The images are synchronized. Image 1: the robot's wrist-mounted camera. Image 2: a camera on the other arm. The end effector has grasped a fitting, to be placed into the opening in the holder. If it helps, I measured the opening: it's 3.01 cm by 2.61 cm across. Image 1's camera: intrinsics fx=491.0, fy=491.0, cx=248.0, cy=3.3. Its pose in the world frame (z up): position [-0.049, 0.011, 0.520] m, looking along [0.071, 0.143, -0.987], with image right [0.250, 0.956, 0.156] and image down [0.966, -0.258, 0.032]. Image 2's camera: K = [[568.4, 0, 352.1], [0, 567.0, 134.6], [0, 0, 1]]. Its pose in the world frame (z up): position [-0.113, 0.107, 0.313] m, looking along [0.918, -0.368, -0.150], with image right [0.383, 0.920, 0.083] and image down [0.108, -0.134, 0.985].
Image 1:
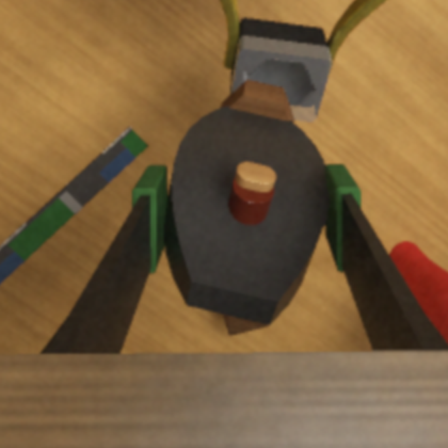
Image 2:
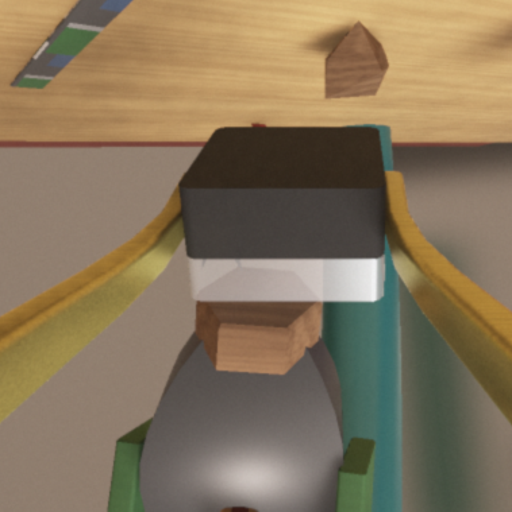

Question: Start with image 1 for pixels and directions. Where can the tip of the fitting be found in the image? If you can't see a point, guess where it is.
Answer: (258, 108)
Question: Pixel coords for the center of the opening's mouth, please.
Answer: (279, 87)
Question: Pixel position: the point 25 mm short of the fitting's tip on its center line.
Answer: (252, 150)
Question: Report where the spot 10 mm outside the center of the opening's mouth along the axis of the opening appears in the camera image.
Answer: (280, 103)
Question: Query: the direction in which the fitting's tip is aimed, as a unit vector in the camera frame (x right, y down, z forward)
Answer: [0.10, -0.41, 0.90]
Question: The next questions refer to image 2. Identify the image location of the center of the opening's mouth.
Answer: (294, 254)
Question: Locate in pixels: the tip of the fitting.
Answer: (260, 294)
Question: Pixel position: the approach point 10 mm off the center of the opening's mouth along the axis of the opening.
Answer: (296, 291)
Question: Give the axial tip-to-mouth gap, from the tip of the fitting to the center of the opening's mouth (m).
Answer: 0.0123
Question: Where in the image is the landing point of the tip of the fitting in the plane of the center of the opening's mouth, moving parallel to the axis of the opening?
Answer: (257, 249)
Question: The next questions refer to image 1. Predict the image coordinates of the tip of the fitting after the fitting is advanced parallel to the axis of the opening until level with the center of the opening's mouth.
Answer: (258, 88)
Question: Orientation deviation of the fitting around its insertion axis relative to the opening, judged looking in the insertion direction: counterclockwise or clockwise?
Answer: clockwise
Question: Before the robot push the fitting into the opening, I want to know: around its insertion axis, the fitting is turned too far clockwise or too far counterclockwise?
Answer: Too far clockwise
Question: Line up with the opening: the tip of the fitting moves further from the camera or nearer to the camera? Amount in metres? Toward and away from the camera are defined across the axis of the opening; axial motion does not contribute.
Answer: 0.0000 m
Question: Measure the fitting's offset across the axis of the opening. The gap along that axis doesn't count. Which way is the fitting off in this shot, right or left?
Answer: It's off to the left.
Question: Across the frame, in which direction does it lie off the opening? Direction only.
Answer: left
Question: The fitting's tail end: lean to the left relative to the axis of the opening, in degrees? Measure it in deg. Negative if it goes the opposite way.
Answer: 5.5
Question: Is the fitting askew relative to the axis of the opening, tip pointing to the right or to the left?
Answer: Right
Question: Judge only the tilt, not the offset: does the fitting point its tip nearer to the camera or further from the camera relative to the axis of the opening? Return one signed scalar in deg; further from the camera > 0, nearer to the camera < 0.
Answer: 5.3
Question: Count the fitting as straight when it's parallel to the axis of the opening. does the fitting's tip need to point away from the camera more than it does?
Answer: no
